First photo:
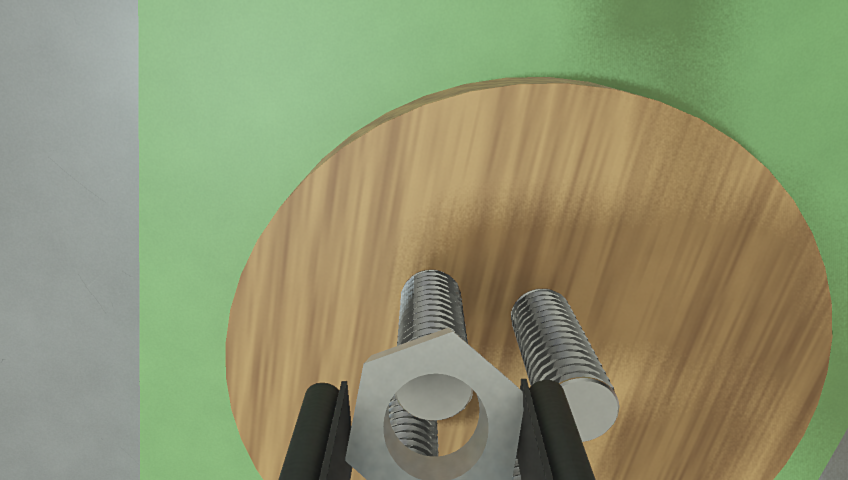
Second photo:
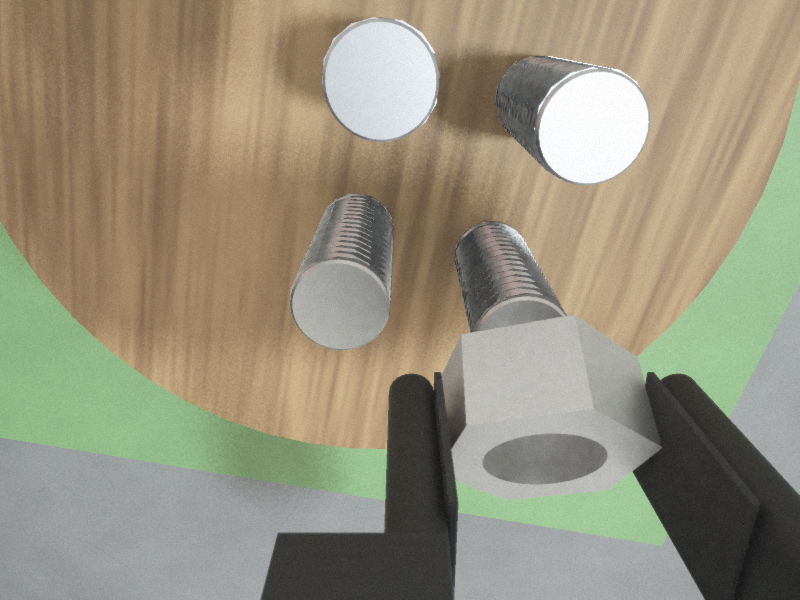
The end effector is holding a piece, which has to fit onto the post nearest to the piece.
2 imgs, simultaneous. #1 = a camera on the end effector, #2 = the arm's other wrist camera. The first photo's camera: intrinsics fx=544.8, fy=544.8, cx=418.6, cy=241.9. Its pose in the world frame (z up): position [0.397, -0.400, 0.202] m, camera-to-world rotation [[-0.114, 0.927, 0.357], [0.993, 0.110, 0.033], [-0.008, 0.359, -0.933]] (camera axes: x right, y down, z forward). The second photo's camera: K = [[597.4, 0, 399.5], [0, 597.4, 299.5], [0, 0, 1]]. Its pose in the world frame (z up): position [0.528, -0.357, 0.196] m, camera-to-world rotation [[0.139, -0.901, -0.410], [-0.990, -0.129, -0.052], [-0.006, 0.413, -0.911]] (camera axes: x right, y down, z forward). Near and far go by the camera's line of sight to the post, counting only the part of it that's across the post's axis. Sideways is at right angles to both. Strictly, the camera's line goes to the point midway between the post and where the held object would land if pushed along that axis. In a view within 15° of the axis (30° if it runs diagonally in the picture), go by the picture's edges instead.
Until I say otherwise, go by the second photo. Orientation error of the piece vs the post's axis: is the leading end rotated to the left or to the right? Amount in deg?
Right, 11°

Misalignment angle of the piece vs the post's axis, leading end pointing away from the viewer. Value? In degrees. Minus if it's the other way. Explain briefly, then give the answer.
If it were straight, the piece would be seen about 33° from end-on
It's seen about 59° from end-on
Its back end leans 59 - 33 = 26° away from the viewer, so its leading end points toward the viewer
=> -26

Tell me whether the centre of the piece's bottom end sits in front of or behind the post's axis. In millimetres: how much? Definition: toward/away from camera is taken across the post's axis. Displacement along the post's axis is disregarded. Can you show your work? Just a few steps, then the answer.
The second photo: leading end at (531, 372), post at (523, 342)
The first photo: leading end at (434, 409), post at (433, 389)
Let g be the gap along the axis, d the offset away from the second photo's camera, and s the offset to the right in the second photo
s ≈ -0.5 mm
In the second photo it looks 5.8 mm out along the axis: 0.51 g + 0.86 d = 5.8
In the first photo it looks 4.4 mm out along the axis: 0.59 g - 0.75 d + 0.3 s = 4.4
Solving: g = 9.3 mm, d = 1.2 mm
=> Behind, 1.2 mm
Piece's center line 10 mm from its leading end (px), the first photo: (435, 419)
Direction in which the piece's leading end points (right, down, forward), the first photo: [0.01, 0.11, 0.99]
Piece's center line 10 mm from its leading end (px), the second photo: (538, 422)
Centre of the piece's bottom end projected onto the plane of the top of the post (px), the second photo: (522, 348)
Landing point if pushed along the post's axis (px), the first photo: (433, 384)
